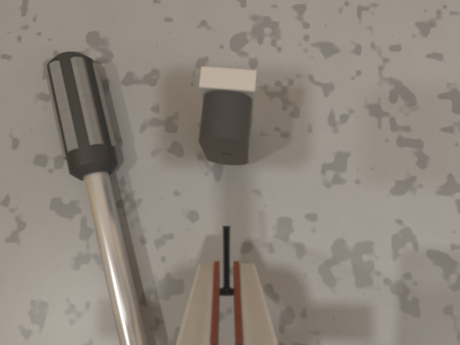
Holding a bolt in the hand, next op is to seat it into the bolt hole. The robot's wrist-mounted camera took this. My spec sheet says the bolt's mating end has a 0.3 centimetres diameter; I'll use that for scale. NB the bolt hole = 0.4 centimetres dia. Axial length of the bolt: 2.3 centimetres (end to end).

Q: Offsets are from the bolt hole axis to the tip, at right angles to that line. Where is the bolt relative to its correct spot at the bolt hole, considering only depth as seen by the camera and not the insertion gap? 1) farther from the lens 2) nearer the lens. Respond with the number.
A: 2
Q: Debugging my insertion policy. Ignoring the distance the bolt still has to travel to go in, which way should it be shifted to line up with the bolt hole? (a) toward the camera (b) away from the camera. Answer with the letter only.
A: b
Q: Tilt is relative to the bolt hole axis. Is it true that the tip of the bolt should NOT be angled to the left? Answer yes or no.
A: yes
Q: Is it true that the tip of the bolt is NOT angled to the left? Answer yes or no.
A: no
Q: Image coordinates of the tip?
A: x=226, y=226
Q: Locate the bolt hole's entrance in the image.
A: x=226, y=154
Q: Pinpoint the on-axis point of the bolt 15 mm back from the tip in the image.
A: x=226, y=271
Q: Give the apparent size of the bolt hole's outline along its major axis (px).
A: 11
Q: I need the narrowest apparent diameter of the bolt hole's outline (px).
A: 2
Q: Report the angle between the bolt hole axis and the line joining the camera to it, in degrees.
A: 78.1
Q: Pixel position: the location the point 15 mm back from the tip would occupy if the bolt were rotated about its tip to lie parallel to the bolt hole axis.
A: x=222, y=271
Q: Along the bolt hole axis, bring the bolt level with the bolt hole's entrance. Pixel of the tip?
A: x=233, y=150
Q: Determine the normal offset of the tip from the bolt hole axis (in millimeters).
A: 7.0
